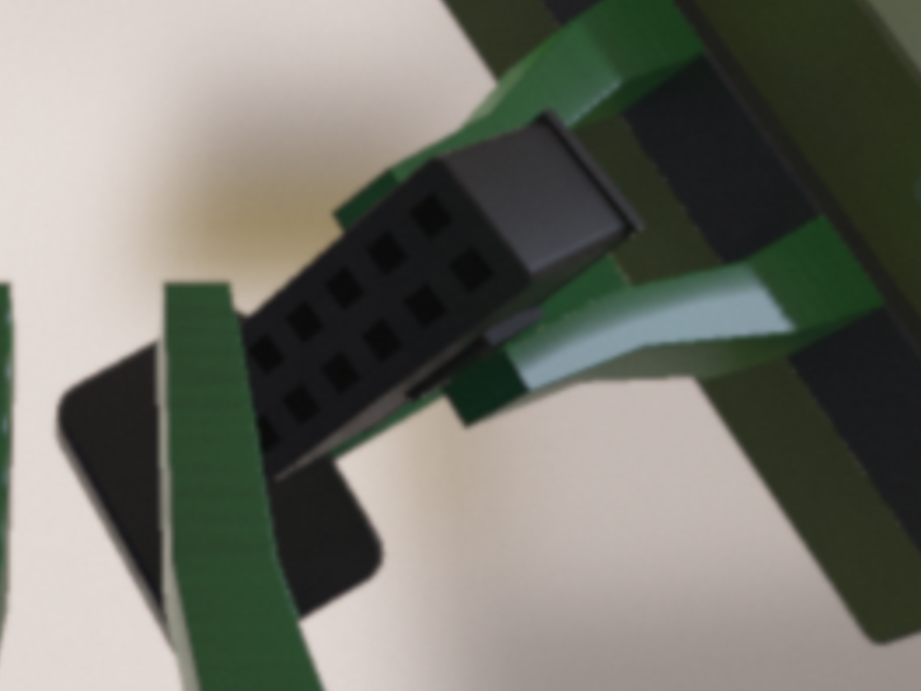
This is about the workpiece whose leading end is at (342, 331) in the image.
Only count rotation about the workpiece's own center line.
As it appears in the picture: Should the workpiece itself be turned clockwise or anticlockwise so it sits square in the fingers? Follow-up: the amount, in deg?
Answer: 4° clockwise
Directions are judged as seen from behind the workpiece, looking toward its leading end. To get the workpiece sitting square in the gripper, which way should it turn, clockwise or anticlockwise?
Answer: Anticlockwise
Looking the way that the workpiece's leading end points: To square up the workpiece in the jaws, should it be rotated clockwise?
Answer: No
